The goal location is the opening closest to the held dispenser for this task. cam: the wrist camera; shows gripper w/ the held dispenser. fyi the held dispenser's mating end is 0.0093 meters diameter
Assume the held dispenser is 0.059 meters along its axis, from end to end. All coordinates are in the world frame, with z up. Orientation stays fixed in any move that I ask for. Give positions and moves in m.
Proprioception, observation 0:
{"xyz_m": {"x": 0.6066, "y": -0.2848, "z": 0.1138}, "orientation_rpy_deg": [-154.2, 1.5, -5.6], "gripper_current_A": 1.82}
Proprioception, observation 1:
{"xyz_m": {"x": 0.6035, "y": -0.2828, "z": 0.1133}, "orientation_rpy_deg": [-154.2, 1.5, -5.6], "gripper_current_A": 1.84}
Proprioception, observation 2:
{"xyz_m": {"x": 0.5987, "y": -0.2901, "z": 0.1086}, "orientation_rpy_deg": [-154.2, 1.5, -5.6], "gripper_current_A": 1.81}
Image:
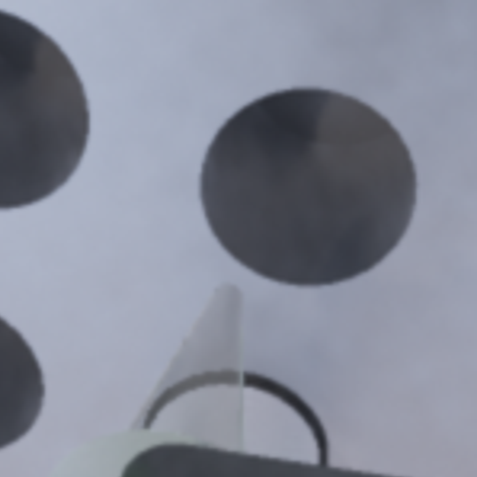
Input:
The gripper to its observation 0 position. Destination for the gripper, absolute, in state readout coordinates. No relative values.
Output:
{"x": 0.6066, "y": -0.2848, "z": 0.1138}
